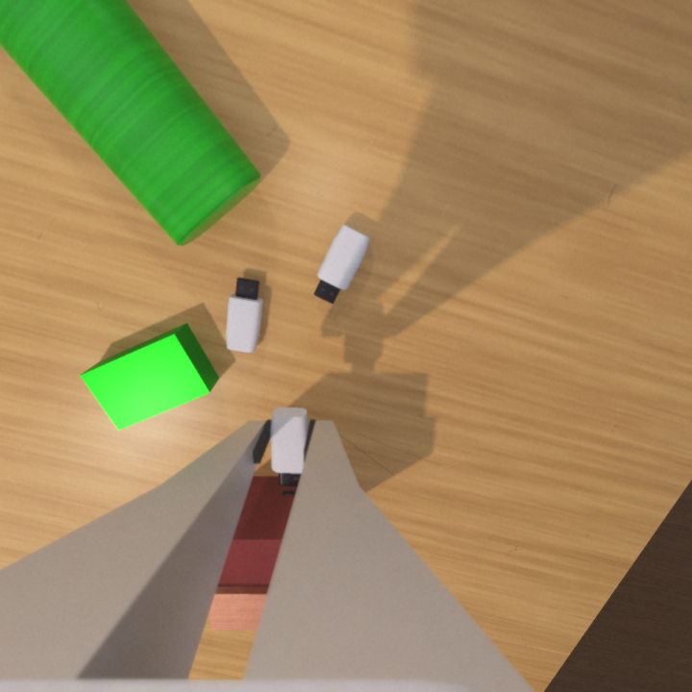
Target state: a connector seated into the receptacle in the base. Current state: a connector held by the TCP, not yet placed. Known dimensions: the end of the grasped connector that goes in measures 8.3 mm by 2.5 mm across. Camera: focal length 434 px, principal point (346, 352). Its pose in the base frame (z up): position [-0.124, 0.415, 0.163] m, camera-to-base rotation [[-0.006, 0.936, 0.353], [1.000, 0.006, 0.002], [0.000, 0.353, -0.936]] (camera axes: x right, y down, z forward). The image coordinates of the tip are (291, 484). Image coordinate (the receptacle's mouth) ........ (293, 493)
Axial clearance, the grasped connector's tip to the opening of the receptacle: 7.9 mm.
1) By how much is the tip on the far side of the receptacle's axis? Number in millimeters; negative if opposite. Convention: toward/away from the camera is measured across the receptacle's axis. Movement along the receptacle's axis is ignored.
-5.3

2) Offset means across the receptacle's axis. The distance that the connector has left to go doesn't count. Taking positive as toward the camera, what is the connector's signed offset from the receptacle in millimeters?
+5.3 mm

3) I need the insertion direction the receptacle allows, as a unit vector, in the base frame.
[1.00, 0.00, 0.00]

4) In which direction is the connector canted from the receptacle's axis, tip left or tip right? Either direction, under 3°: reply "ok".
ok

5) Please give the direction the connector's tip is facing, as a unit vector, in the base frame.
[1.00, -0.02, 0.01]

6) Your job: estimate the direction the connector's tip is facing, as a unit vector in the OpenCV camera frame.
[-0.03, 0.94, 0.34]

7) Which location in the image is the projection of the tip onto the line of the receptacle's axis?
(292, 474)

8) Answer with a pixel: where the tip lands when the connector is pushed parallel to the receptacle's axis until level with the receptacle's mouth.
(292, 503)
